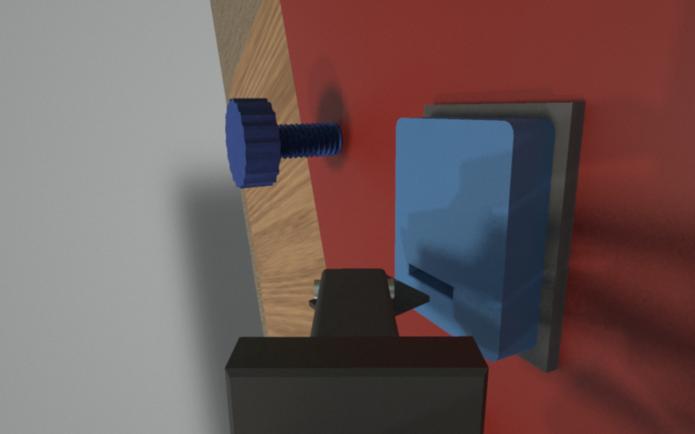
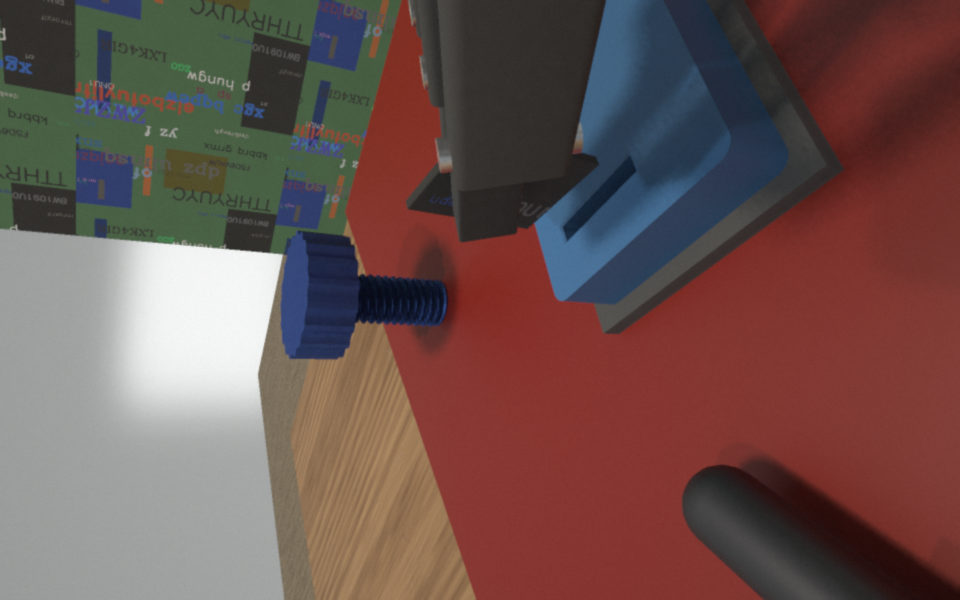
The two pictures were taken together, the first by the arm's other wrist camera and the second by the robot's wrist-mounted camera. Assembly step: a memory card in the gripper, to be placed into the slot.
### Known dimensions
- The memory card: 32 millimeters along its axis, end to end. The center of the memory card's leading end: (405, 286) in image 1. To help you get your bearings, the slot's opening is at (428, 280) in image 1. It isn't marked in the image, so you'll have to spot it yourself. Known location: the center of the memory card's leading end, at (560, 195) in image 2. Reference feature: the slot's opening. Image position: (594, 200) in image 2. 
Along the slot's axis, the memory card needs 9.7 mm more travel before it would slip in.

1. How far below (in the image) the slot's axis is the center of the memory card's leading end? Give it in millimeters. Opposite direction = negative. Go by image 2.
0.1
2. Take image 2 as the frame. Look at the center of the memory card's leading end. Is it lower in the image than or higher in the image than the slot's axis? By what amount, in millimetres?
0.1 mm lower
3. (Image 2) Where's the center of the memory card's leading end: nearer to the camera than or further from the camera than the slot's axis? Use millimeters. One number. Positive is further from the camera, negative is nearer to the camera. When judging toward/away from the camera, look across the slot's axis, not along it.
-0.3
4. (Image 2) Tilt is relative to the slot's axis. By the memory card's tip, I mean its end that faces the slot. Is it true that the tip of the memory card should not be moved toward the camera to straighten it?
No
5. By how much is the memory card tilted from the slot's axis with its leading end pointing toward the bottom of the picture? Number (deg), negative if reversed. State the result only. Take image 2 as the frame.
2
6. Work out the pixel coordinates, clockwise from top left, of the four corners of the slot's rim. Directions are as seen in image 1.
(407, 263), (452, 287), (452, 299), (407, 274)
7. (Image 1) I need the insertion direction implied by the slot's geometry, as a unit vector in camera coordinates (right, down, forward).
[0.90, -0.12, 0.43]
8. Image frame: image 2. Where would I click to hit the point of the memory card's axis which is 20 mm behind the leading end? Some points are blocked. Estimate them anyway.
(487, 179)
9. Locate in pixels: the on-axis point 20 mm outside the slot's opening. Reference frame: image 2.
(519, 187)
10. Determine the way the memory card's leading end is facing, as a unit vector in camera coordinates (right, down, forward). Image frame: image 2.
[0.80, 0.06, 0.60]
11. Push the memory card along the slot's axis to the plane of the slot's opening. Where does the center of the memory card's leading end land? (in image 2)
(595, 201)
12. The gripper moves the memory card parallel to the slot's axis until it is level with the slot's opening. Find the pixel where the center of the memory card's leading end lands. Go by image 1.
(428, 281)
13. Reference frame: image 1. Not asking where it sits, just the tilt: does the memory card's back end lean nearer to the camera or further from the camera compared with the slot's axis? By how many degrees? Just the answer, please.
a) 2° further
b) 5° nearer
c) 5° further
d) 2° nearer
b
